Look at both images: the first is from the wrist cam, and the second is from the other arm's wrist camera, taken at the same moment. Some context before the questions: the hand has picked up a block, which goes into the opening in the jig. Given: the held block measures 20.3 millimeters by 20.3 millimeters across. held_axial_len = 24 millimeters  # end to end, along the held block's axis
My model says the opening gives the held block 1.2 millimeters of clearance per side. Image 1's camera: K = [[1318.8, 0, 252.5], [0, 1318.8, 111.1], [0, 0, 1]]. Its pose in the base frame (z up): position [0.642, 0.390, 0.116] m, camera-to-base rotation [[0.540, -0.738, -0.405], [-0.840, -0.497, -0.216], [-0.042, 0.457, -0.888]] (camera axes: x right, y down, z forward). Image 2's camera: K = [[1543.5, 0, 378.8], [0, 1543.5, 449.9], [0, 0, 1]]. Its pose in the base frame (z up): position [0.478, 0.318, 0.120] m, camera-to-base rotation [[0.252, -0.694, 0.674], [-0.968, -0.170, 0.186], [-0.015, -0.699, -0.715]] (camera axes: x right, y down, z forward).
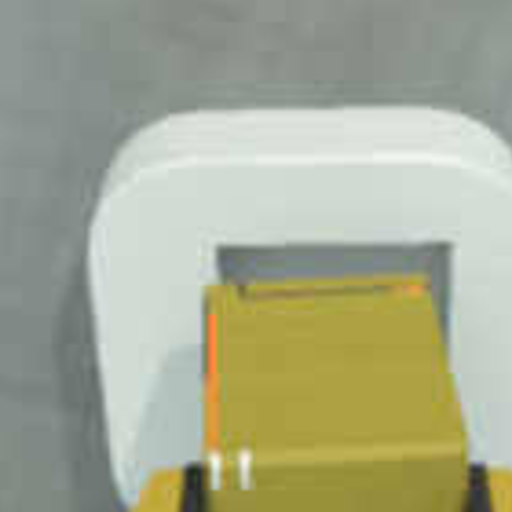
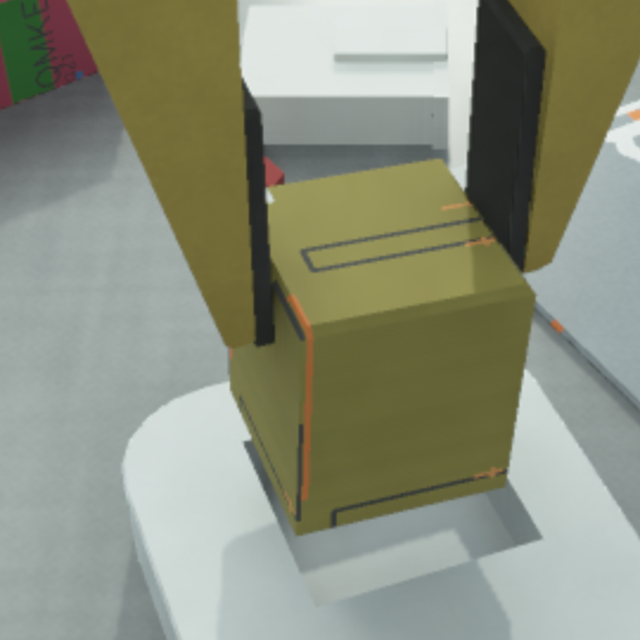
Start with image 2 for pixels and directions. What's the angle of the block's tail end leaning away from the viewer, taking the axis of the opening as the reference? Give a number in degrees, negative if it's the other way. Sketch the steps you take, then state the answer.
If it were straight, the block would be seen about 45° from end-on
It's seen about 46° from end-on
Its tail end leans 46 - 45 = 1° away from the viewer, so its leading end points toward the viewer
Final answer: 1

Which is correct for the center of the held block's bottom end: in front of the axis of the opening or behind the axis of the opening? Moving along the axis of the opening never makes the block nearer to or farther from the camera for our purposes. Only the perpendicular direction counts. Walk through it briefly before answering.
Image 2: leading end at (363,442), opening at (388,488)
Image 1: leading end at (316,363), opening at (334,339)
Let g be the gap along the axis, d the offset away from image 2's camera, and s the offset to the right in image 2
s ≈ -2.2 mm
In image 2 it looks 4.4 mm out along the axis: 0.68 g + 0.73 d + 0.01 s = 4.4
In image 1 it looks 2.2 mm out along the axis: 0.6 g - 0.75 d + 0.27 s = 2.2
Solving: g = 5.6 mm, d = 0.8 mm
Final answer: behind

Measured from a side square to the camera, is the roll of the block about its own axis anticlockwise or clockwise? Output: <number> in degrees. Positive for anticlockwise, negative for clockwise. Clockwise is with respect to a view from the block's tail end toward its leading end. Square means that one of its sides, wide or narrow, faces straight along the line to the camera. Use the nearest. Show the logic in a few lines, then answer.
Across its leading end, its midline runs from (268,463) to (455,422)
Square to the camera, that would run from (264,436) to (462,449)
So it's rolled about 23° anticlockwise
Final answer: 23

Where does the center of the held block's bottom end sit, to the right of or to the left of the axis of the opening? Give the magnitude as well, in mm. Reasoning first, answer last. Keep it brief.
Leading end at (363,442), opening at (388,488)
Gap along the axis ≈ 5.6 mm
Pushed straight in, it lands at (364,483)
Its miss has a component of 23.1 px to the left
Scale that way ≈ 10.31 px/mm
Offset = 23.1 / 10.31 = 2.2 mm
Final answer: 2.2 mm left
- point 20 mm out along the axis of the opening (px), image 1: (338,482)
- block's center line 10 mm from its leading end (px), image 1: (324,433)
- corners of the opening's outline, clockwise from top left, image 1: (215,244), (452,241), (446,427), (227,429)
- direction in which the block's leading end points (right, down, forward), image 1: [-0.03, -0.46, 0.89]
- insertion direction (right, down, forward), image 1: [0.04, -0.46, 0.89]
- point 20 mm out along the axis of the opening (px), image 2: (385,332)
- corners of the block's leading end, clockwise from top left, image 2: (239,398), (419,361), (494,489), (301,534)
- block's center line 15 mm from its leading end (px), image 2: (371,319)
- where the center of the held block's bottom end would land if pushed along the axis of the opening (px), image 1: (316,327)

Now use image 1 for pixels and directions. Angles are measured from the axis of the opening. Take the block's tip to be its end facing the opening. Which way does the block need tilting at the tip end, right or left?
Right

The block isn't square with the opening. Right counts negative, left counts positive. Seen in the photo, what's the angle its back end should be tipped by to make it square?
4°
